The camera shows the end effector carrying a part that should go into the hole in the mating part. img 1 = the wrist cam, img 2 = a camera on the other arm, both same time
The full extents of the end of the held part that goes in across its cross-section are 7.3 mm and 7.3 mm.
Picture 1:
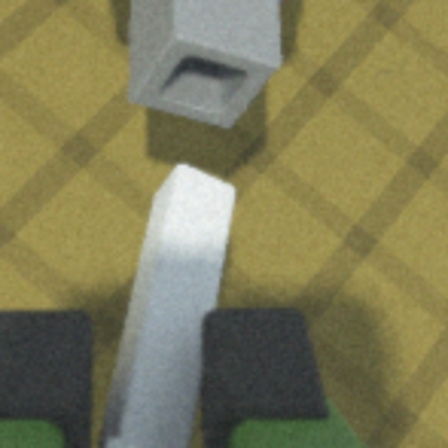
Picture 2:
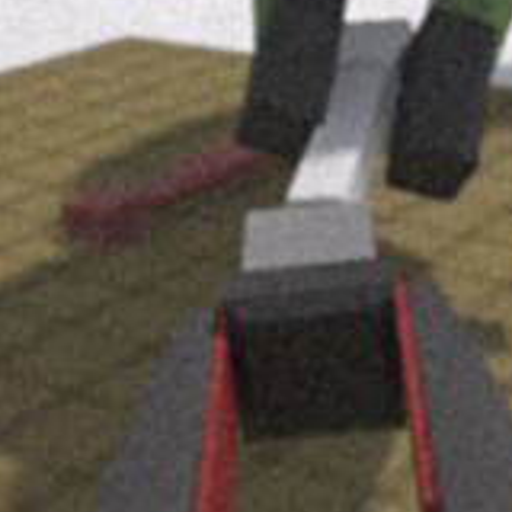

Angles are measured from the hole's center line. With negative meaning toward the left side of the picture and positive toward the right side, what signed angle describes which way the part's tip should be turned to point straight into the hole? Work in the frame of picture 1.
-9°

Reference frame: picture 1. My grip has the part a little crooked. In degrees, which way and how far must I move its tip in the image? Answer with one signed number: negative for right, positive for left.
9°

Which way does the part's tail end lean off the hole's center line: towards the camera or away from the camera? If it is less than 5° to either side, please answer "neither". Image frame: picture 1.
towards

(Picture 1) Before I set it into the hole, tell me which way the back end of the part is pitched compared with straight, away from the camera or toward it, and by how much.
Toward the camera by 9°

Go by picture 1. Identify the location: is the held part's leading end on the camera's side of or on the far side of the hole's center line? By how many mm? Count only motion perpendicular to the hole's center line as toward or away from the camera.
far side, 1.6 mm

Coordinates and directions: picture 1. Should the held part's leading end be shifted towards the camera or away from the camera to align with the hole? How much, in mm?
towards, 1.6 mm

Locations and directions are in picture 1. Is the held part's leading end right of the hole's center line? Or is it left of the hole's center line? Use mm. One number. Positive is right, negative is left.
-1.0

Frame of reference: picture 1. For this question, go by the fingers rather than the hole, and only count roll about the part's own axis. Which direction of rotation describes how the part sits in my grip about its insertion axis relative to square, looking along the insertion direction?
Clockwise

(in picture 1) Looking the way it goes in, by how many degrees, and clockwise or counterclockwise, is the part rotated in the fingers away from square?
It's rotated 25° clockwise away from square.

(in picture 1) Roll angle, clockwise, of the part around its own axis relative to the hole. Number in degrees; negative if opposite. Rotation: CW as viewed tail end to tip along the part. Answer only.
+1
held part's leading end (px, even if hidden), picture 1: [195, 191]
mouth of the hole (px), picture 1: [203, 85]
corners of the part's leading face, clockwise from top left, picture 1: [182, 163], [232, 186], [207, 218], [158, 196]
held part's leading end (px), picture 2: [317, 224]
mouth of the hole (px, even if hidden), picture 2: [314, 259]
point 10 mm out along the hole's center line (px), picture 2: [313, 223]
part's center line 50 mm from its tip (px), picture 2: [377, 61]
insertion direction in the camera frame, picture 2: [0.00, 0.47, -0.88]
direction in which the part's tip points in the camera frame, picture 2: [-0.19, 0.55, -0.81]
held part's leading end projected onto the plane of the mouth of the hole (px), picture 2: [318, 274]
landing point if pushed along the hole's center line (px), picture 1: [194, 93]

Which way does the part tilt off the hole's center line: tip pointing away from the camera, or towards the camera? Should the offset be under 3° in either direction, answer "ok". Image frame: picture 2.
away
